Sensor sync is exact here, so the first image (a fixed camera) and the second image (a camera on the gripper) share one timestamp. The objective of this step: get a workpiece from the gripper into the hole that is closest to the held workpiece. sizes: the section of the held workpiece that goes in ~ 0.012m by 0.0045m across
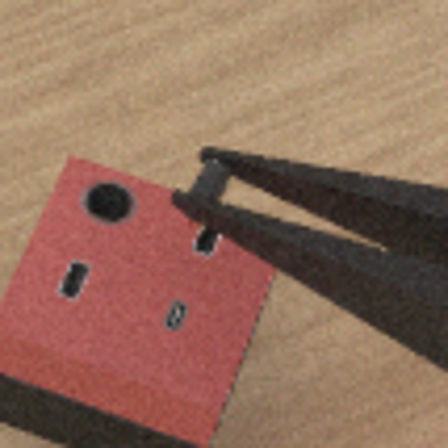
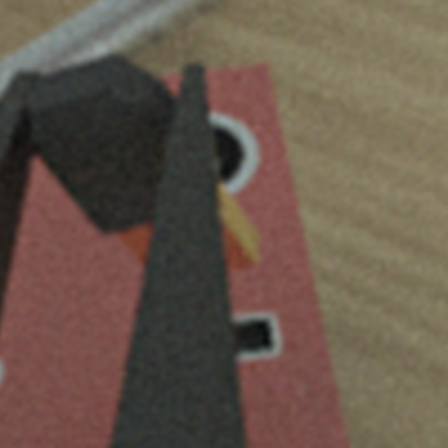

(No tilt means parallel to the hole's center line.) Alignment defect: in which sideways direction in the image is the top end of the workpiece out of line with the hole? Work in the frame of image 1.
Left

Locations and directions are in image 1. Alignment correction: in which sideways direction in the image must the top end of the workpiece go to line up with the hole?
Right

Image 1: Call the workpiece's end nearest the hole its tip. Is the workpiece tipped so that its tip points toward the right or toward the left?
Its tip points toward the right.

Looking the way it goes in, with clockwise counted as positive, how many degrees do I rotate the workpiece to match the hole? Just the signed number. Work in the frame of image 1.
-9

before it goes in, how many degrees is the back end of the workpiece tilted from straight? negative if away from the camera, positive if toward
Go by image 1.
+22°

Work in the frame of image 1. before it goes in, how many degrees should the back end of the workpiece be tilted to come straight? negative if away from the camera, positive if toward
-22°

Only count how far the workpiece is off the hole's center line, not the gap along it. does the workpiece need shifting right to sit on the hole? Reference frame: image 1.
yes

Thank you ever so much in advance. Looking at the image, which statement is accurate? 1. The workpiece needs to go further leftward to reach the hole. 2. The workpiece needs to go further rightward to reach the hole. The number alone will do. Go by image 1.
2
